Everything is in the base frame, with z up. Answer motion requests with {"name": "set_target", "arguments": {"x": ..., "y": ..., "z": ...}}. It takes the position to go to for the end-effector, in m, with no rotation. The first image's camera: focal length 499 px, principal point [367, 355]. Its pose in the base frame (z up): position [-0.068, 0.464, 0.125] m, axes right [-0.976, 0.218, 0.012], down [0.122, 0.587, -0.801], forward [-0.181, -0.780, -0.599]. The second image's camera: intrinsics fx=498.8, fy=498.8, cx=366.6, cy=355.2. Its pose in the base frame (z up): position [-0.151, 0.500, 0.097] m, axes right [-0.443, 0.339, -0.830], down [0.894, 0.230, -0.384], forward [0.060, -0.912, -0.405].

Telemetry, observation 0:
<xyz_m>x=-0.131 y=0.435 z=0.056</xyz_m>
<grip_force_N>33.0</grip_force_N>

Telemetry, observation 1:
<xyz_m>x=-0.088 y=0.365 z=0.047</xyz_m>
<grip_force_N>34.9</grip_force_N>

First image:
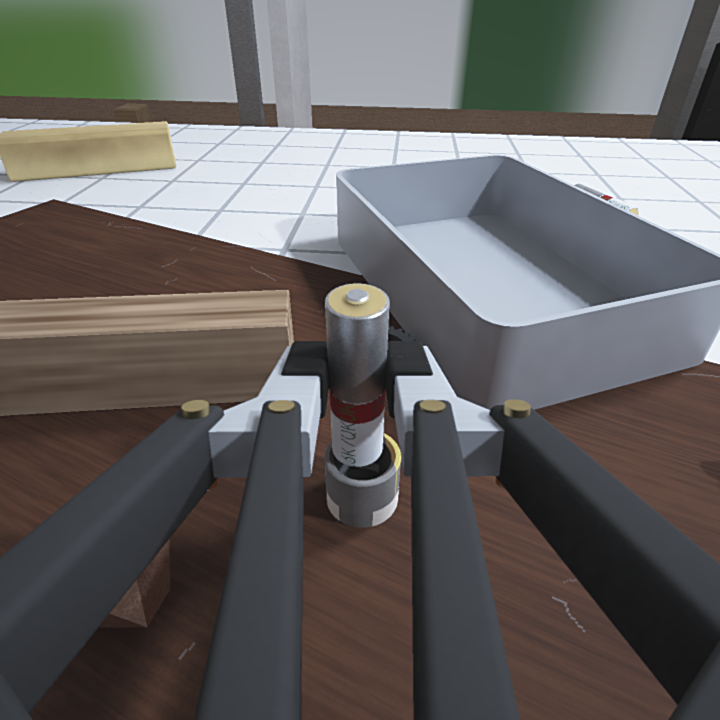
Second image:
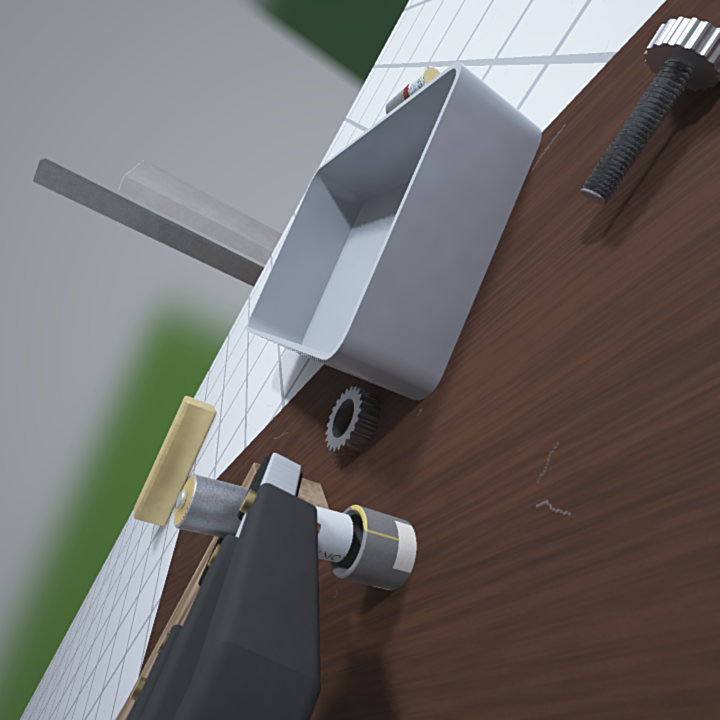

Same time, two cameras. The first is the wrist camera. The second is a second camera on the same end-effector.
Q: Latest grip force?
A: 34.9 N
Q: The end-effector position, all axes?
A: x=-0.088 y=0.365 z=0.047
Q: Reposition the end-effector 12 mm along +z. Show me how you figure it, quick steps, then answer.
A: Now at x=-0.088 y=0.365 z=0.047
Move by x=0.000 y=0.000 z=0.012
x: -0.088 + 0.000 = -0.088
y: 0.365 + 0.000 = 0.365
z: 0.047 + 0.012 = 0.059
So: {"name": "set_target", "arguments": {"x": -0.088, "y": 0.365, "z": 0.059}}
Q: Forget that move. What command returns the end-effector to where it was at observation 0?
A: {"name": "set_target", "arguments": {"x": -0.131, "y": 0.435, "z": 0.056}}
